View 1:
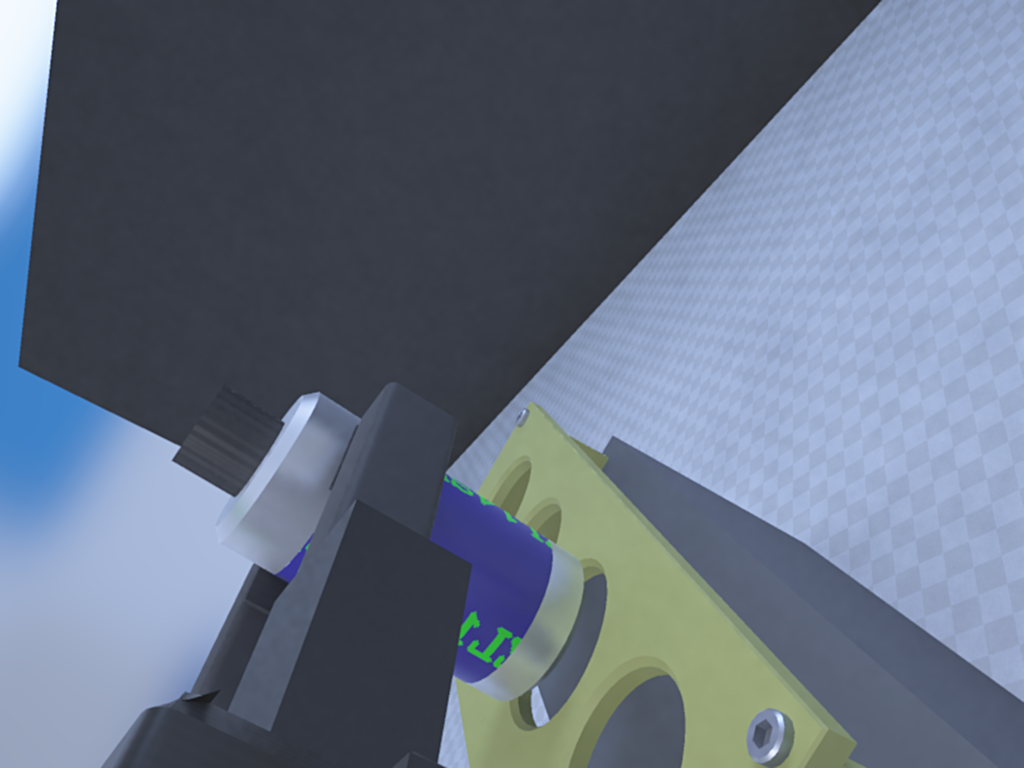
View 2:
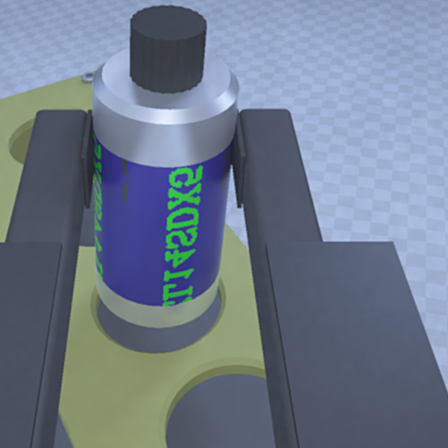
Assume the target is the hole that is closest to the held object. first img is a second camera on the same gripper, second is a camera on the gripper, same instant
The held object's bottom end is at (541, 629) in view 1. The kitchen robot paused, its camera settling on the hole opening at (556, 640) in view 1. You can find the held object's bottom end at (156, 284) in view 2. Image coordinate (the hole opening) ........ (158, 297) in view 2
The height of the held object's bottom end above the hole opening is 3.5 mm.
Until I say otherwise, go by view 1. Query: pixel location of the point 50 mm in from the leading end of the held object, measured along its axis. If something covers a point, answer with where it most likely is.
(318, 495)

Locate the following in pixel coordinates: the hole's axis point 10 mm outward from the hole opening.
(511, 619)

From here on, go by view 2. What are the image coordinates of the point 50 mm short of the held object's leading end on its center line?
(164, 121)

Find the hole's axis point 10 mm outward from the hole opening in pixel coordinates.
(155, 269)

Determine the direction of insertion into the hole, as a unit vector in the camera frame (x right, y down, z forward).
[0.07, 0.83, 0.55]

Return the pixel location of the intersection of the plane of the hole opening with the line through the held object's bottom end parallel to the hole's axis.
(157, 294)

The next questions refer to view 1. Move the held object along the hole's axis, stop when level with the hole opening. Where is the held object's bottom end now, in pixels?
(556, 636)

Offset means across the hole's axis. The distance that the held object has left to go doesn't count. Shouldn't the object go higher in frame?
No

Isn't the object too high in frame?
Yes

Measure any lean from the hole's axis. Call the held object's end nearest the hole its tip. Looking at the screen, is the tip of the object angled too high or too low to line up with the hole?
Too low

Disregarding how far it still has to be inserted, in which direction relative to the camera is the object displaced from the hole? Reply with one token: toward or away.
away

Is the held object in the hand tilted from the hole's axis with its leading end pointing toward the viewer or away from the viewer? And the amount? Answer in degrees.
Away, 4°
